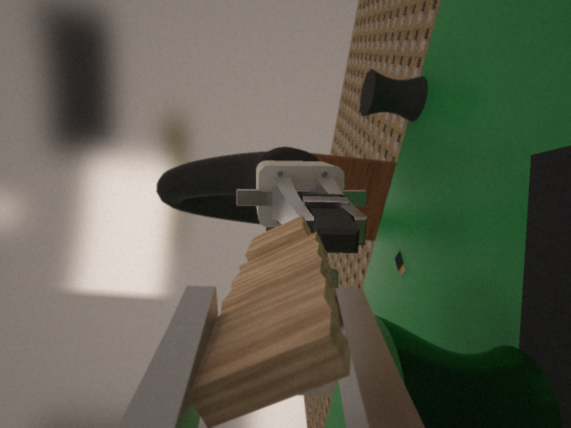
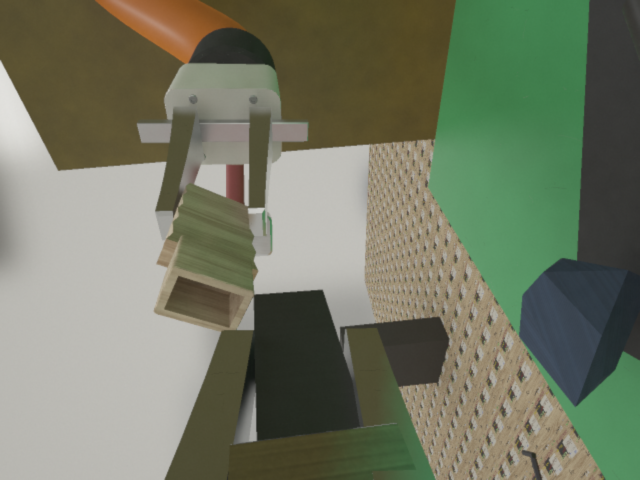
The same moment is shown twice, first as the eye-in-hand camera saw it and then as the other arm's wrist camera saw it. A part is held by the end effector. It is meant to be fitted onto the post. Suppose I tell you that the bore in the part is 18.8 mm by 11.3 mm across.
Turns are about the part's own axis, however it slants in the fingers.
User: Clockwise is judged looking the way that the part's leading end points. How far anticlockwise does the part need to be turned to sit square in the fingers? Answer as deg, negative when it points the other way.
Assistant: -27

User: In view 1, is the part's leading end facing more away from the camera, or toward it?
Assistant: away

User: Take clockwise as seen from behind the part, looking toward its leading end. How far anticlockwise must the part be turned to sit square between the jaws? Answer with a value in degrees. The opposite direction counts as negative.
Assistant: -27

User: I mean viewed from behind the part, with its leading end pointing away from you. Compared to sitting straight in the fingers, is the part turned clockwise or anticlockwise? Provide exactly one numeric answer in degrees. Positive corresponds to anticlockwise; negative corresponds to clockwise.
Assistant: +27

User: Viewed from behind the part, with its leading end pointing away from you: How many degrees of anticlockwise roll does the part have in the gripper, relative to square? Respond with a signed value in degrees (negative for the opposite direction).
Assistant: +27
